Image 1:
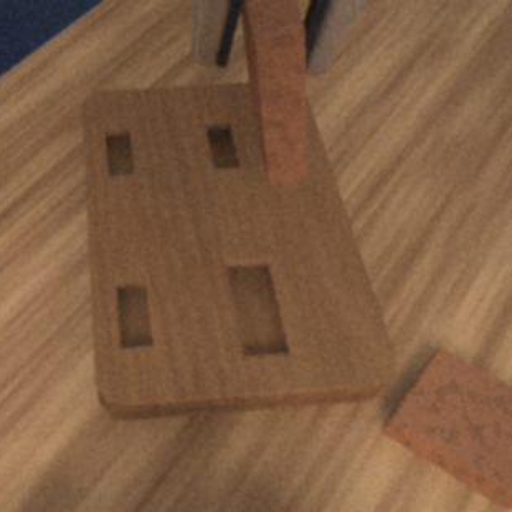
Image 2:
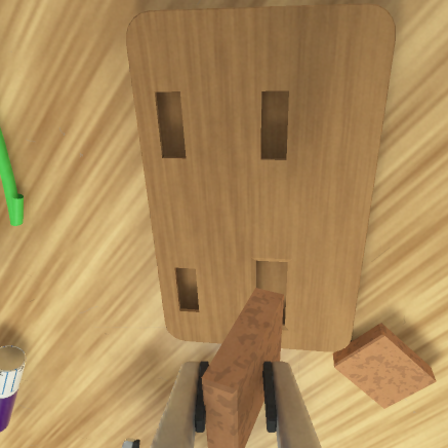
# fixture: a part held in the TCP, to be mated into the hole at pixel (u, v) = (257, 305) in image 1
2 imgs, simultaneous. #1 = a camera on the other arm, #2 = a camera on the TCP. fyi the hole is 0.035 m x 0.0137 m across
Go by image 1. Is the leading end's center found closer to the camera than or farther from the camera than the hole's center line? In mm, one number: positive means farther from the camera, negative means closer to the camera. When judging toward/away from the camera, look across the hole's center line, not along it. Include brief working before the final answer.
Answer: Image 1: leading end at [278, 142], hole at [257, 305]
Image 2: leading end at [269, 325], hole at [270, 295]
Let g be the gap along the axis, d the offset away from image 1's camera, and s the offset to the right in image 1
s ≈ -5.0 mm
In image 1 it looks 42.1 mm out along the axis: 0.63 g + 0.78 d + 0.02 s = 42.1
In image 2 it looks 9.9 mm out along the axis: 0.59 g - 0.78 d + 0.23 s = 9.9
Solving: g = 43.6 mm, d = 18.8 mm
Answer: 18.8
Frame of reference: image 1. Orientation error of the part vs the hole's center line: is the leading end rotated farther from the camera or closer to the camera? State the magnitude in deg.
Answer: Farther, 8 degrees
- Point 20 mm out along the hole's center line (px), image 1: [268, 261]
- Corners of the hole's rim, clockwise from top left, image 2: [255, 261], [287, 263], [284, 326], [255, 324]
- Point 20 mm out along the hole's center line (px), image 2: [267, 324]
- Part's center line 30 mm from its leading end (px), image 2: [234, 395]
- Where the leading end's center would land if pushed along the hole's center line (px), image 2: [275, 258]
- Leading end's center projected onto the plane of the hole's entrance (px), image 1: [252, 257]
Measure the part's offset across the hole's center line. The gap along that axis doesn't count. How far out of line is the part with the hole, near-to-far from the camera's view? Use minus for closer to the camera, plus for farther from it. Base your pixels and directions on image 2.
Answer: -19.5 mm
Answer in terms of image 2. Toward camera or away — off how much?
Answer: 19.5 mm toward the camera.
